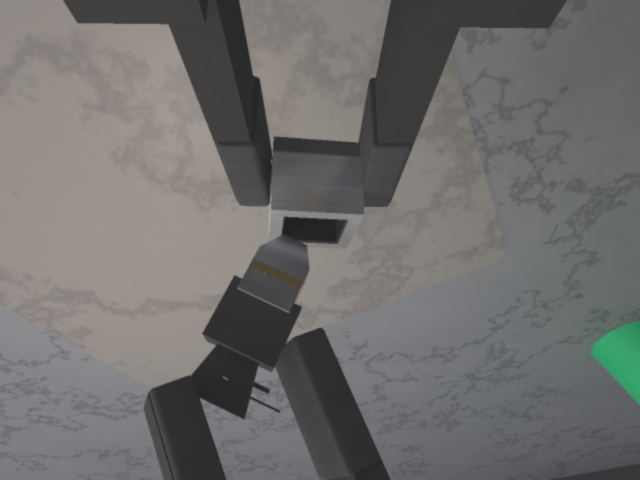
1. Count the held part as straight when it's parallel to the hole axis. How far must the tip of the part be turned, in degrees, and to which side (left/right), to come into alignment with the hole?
24 degrees, left
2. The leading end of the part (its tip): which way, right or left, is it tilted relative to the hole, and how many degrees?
Right, 24°
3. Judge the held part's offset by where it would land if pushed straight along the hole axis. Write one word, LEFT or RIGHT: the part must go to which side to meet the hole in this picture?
RIGHT
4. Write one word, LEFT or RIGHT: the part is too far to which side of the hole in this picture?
LEFT
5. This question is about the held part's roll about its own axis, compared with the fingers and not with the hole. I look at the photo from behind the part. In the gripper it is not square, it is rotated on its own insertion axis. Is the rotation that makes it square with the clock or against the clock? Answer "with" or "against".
with
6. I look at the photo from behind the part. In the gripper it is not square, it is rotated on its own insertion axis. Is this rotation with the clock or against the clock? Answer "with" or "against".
against
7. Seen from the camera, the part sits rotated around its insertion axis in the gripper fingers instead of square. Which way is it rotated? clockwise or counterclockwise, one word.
counterclockwise
